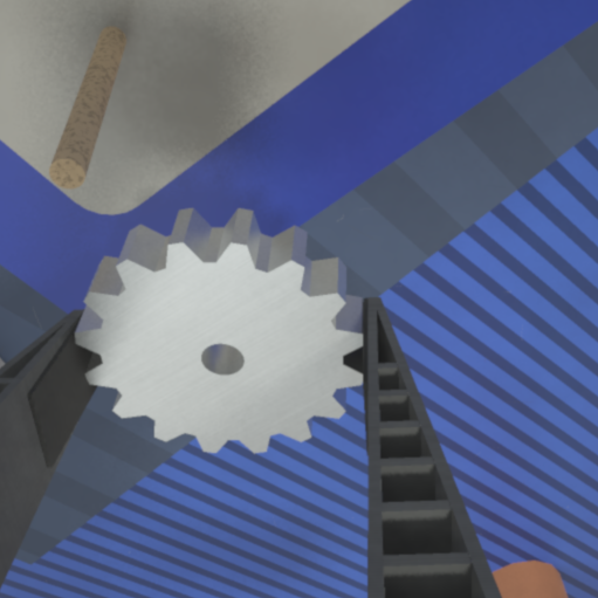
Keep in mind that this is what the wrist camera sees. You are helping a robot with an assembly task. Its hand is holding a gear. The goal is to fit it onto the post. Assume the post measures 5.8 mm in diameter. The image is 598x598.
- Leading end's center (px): [229, 322]
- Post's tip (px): [67, 174]
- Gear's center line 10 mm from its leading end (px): [223, 358]
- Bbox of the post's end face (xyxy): [49, 158, 85, 189]
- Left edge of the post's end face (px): [49, 170]
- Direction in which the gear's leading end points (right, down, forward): [-0.01, -0.63, 0.78]
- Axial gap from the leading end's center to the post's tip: 4.7 mm
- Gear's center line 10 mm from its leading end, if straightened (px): [228, 358]
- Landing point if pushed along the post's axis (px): [230, 307]
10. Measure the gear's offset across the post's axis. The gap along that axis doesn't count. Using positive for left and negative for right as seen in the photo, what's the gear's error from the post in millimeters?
-31.7 mm
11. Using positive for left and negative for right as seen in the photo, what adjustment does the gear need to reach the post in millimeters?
+31.7 mm
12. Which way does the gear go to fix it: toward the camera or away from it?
Toward the camera, 23.5 mm.
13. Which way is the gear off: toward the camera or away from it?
Away from the camera, 23.5 mm.
